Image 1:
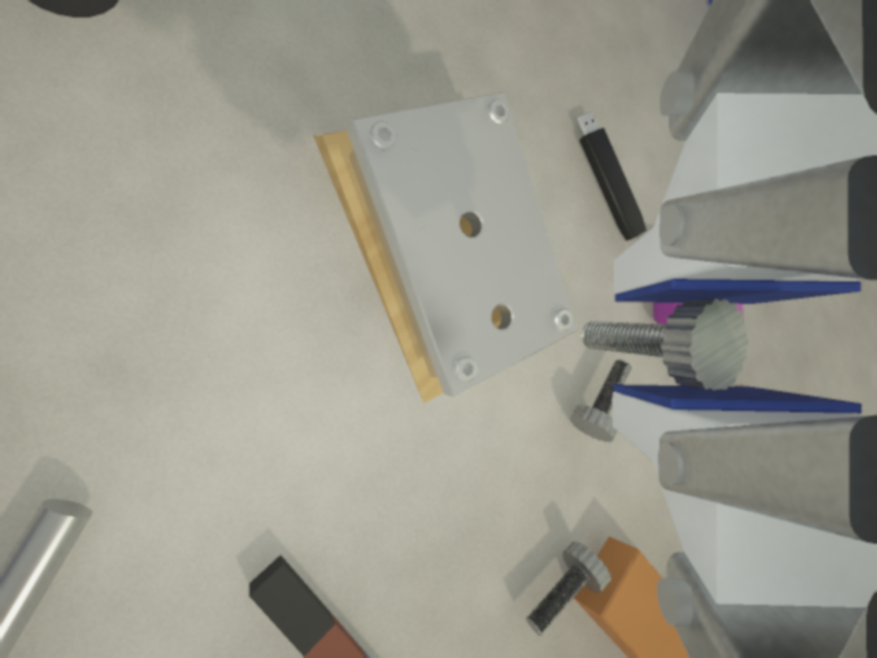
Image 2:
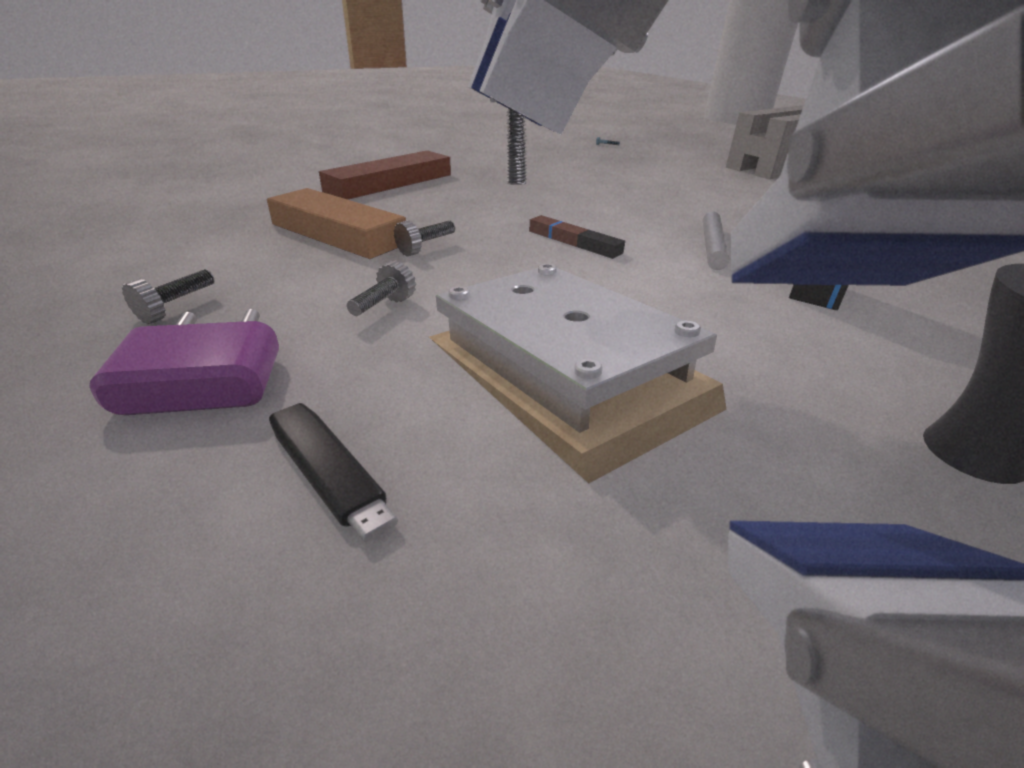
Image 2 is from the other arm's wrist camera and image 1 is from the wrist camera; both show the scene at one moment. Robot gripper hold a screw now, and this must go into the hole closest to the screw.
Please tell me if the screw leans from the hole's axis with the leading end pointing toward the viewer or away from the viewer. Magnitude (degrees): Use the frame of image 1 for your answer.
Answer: 1° away

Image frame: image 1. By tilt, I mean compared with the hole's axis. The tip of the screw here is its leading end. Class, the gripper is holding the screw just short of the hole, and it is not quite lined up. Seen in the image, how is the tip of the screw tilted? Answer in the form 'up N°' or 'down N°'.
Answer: up 4°

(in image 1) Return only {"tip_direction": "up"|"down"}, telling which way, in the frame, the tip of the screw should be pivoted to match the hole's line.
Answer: {"tip_direction": "down"}
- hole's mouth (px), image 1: (502, 316)
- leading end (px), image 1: (591, 334)
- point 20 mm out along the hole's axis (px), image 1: (552, 313)
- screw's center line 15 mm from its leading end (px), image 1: (654, 340)
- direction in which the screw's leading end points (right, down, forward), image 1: [-0.43, -0.05, 0.90]
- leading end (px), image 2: (517, 183)
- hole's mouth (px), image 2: (522, 289)
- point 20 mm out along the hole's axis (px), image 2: (522, 226)
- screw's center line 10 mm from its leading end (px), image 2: (516, 147)
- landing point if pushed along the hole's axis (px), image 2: (518, 284)
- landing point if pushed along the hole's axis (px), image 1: (503, 335)
